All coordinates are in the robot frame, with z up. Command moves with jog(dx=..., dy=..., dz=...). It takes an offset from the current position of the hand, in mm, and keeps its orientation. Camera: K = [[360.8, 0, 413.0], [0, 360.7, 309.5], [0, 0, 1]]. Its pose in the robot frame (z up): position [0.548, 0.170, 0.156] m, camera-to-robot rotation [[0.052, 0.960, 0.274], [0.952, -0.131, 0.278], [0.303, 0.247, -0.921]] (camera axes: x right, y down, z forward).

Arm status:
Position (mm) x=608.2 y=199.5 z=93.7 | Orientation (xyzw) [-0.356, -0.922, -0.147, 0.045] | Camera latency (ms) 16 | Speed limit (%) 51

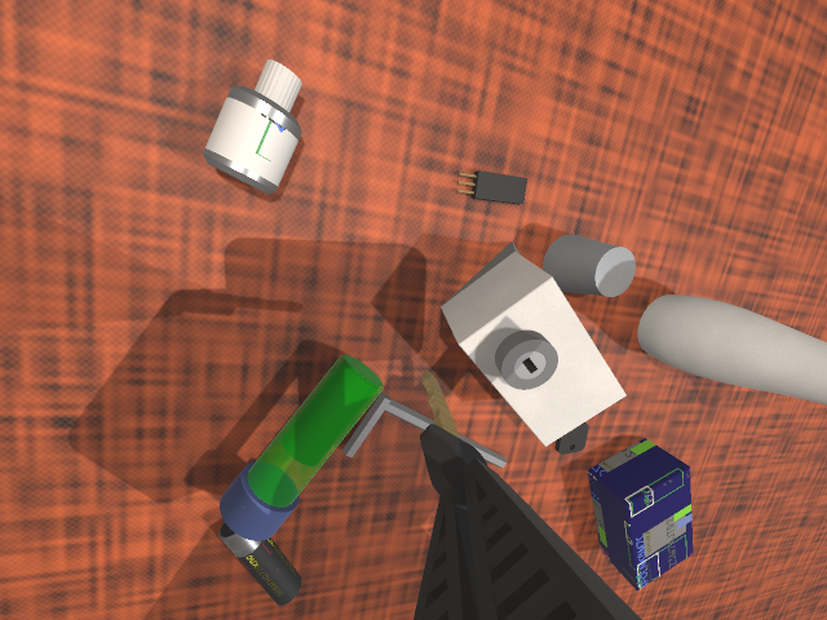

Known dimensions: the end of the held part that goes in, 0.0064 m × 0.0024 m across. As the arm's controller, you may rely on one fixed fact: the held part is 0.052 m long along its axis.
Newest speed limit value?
51%
